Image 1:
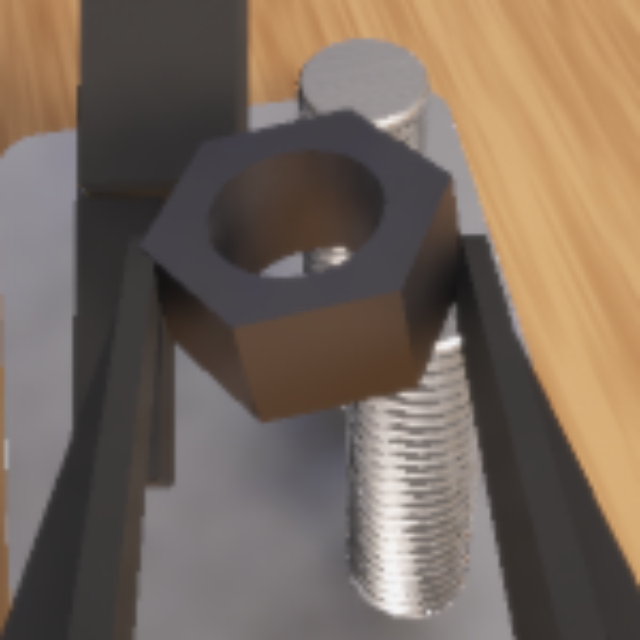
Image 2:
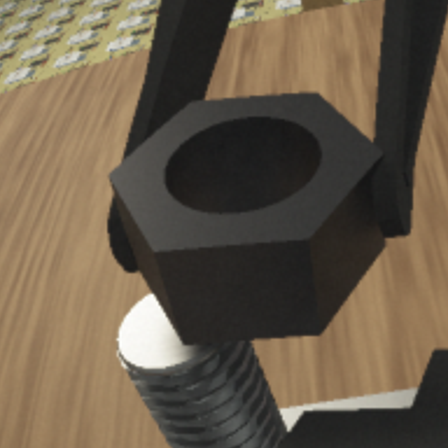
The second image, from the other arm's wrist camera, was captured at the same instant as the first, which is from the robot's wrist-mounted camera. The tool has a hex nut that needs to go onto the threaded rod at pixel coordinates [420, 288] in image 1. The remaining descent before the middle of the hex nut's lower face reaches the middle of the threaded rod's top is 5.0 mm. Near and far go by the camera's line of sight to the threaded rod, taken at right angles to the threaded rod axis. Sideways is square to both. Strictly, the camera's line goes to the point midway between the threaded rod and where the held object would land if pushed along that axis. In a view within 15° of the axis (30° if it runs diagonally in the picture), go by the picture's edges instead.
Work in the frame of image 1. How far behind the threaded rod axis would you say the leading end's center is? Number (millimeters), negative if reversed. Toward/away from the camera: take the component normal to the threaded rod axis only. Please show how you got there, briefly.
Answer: Image 1: leading end at (318,309), threaded rod at (420,288)
Image 2: leading end at (258,256), threaded rod at (174,321)
Let g be the gap along the axis, d the offset away from image 1's camera, and s the offset to the right in image 1
s ≈ -12.8 mm
In image 1 it looks -3.2 mm out along the axis: 0.64 g + 0.77 d + 0.04 s = -3.2
In image 2 it looks 3.2 mm out along the axis: 0.79 g - 0.5 d + 0.36 s = 3.2
Solving: g = 5.0 mm, d = -7.7 mm
=> -7.7

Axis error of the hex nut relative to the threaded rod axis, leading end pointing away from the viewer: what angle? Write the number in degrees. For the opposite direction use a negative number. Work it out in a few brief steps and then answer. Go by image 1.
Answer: Leading end at (318,309)
10 mm back along its center line: (304,253)
If it were straight, that would be at (316,256)
The difference has a component of 3.8 px away from the viewer
At about 6.38 px/mm, that's 3.8 / 6.38 = 0.6 mm
Its back end leans asin(0.6 / 10) = 3° that way, so its leading end points toward the viewer
=> -3

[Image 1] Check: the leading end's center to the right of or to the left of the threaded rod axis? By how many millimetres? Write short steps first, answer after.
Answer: Leading end at (318,309), threaded rod at (420,288)
Gap along the axis ≈ 5.0 mm
Pushed straight on, it lands at (319,334)
Its miss has a component of 101.2 px to the left
Scale that way ≈ 7.92 px/mm
Offset = 101.2 / 7.92 = 12.8 mm
=> Left, 12.8 mm
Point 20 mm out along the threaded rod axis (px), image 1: (425,180)
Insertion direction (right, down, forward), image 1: [0.08, 0.66, 0.75]
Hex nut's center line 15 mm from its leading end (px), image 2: (244,173)
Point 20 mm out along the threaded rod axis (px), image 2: (127,211)
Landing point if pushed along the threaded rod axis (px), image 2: (266,282)
